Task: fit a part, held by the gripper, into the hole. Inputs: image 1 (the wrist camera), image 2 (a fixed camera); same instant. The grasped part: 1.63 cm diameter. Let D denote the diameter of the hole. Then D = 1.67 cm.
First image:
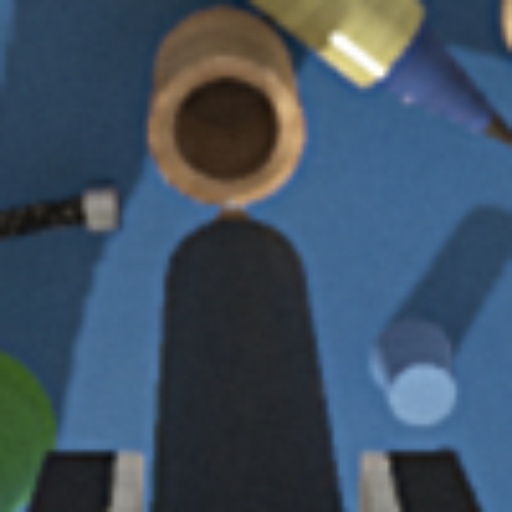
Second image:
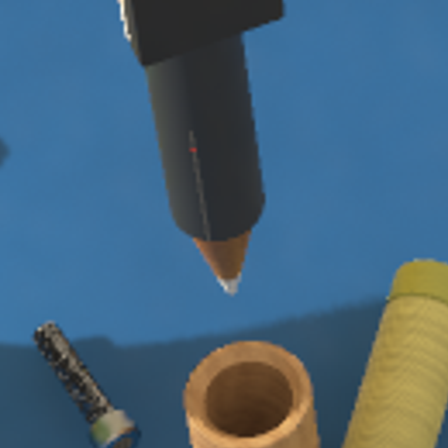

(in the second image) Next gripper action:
It's lined up and straight, so slide it straight in.
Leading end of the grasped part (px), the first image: (231, 207)
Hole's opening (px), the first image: (226, 133)
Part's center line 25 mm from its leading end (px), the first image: (235, 278)
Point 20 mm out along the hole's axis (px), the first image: (229, 173)
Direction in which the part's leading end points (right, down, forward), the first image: [0.00, -0.36, 0.93]
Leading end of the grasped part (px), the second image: (231, 290)
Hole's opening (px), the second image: (247, 393)
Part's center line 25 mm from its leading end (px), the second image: (218, 208)
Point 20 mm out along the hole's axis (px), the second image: (238, 335)
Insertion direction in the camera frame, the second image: [0.08, 0.63, 0.77]
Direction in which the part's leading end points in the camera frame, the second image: [0.07, 0.64, 0.77]
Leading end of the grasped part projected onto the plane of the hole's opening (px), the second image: (248, 393)
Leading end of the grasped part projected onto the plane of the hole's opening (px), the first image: (226, 132)

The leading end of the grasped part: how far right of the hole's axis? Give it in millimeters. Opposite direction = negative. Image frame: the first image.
0.0
